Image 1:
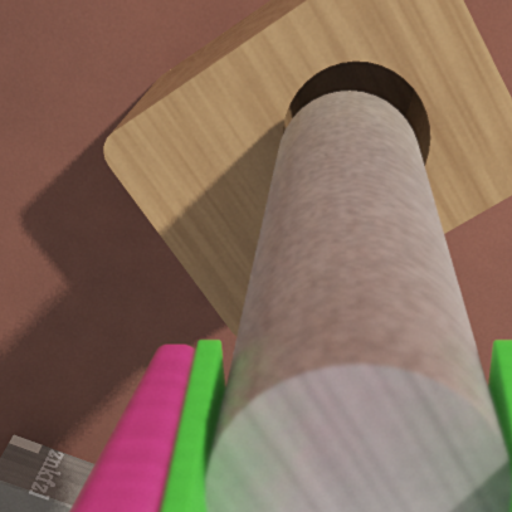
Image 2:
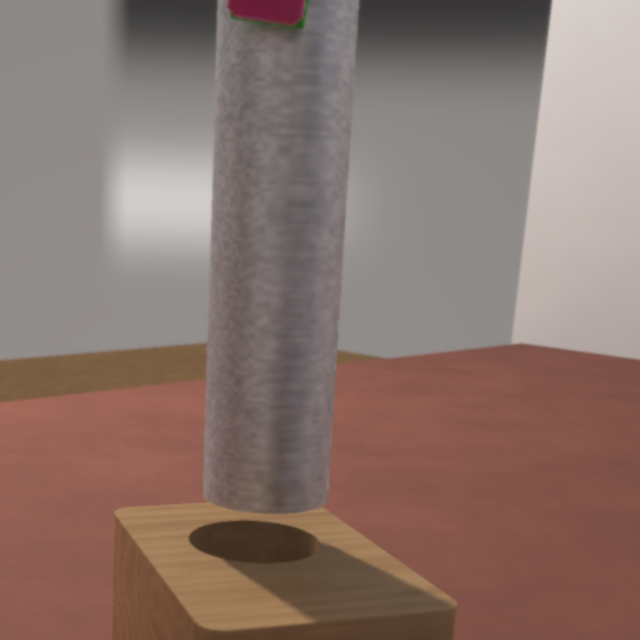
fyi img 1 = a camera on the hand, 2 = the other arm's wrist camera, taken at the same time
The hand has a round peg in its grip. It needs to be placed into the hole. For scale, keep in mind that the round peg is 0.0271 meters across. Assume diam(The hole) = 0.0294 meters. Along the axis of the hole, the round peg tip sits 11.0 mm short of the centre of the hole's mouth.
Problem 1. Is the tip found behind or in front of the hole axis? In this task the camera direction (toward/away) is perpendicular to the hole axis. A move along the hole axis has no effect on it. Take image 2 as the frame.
In front
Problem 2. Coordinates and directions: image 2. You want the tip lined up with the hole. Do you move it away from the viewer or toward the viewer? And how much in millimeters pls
Away, 1.9 mm
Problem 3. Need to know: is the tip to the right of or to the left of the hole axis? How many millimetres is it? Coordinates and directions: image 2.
Right, 1.8 mm
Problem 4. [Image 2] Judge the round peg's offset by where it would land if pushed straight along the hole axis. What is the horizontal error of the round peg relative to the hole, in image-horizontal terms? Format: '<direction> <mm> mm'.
right 1.8 mm
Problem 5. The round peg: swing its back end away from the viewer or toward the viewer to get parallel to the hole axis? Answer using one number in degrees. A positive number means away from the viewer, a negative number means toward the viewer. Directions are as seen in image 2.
-0.5
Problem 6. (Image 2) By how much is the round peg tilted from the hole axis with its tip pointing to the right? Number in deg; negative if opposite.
0.6
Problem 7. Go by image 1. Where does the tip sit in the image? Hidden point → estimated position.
(348, 166)
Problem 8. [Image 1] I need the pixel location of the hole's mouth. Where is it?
(356, 140)
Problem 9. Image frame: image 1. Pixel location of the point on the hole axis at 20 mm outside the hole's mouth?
(357, 168)
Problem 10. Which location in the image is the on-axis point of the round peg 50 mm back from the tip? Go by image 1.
(351, 259)
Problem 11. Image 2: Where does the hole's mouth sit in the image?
(254, 540)
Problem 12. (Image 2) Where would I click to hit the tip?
(265, 495)
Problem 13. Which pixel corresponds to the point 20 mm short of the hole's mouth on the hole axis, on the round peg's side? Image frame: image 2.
(259, 453)
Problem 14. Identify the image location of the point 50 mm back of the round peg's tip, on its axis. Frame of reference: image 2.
(275, 261)
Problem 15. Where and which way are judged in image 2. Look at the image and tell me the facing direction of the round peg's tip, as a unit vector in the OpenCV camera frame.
[-0.02, 0.97, 0.25]
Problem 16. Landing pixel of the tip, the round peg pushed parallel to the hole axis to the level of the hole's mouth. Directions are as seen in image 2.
(262, 543)
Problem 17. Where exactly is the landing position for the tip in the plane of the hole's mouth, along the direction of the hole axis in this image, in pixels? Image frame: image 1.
(348, 150)
